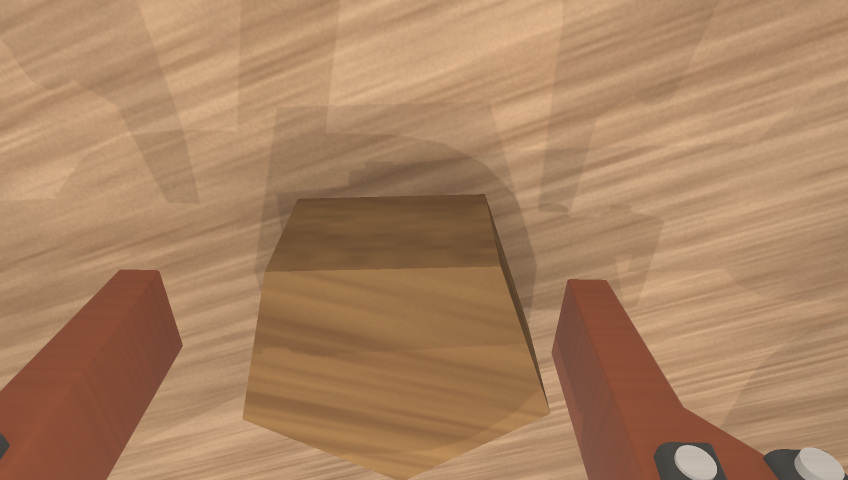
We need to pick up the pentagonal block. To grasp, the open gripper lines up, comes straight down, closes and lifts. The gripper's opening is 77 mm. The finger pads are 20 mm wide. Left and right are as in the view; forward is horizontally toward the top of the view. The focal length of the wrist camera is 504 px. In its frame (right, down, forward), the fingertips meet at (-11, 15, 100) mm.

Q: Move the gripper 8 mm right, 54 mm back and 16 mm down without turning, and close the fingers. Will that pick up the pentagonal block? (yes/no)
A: no
